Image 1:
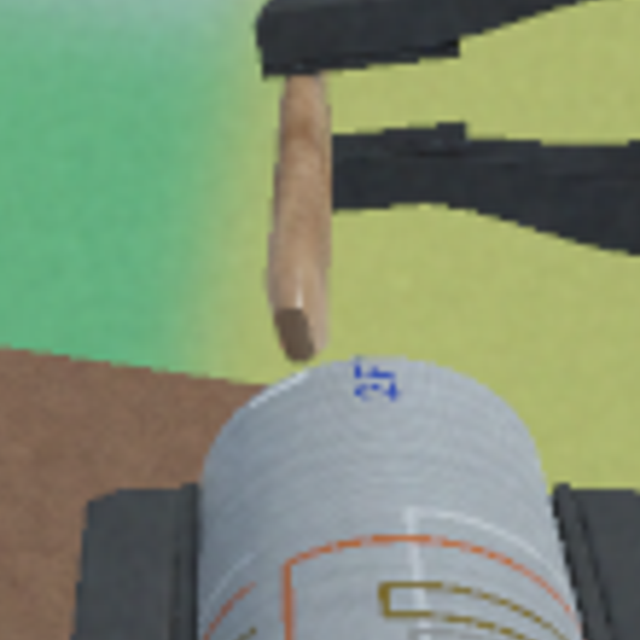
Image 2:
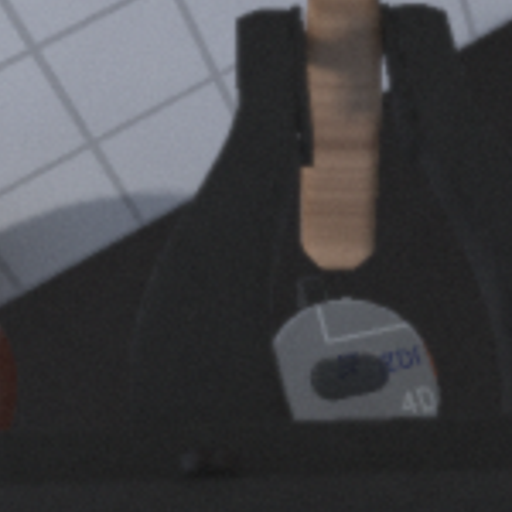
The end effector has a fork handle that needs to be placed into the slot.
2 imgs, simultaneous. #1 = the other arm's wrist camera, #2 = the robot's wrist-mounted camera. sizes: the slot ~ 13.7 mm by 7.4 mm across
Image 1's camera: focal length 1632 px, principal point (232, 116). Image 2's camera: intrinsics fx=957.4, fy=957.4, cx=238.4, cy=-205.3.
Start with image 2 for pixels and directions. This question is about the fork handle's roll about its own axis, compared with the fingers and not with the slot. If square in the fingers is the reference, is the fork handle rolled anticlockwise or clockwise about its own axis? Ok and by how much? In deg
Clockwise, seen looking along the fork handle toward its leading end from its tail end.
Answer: Clockwise, 3°
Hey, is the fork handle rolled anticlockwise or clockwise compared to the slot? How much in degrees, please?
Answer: Clockwise, 12°
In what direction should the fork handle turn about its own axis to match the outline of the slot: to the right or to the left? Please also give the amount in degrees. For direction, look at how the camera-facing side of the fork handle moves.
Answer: Right, 12°
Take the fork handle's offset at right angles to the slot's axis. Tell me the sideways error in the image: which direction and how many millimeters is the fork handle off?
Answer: Left, 1.1 mm
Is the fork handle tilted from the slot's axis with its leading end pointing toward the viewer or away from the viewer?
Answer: Away
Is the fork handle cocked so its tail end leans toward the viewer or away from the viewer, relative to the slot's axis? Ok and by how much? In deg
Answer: Toward, 3°
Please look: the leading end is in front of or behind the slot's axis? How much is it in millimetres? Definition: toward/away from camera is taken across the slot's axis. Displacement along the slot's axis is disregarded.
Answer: Behind, 5.8 mm
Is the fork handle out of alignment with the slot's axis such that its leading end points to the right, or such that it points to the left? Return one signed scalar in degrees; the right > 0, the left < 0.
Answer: -3
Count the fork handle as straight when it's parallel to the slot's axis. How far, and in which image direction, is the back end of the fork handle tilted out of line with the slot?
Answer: 3° to the right
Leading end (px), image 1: (295, 335)
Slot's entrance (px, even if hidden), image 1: (371, 482)
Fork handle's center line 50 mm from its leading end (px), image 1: (307, 103)
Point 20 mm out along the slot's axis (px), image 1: (356, 342)
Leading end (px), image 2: (337, 259)
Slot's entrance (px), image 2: (349, 374)
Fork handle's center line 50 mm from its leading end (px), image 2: (342, 34)
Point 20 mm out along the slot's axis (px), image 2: (346, 297)
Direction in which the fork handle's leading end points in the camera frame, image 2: [0.04, 0.87, 0.50]
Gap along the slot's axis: 21.3 mm
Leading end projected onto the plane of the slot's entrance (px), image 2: (341, 341)
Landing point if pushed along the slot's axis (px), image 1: (303, 484)
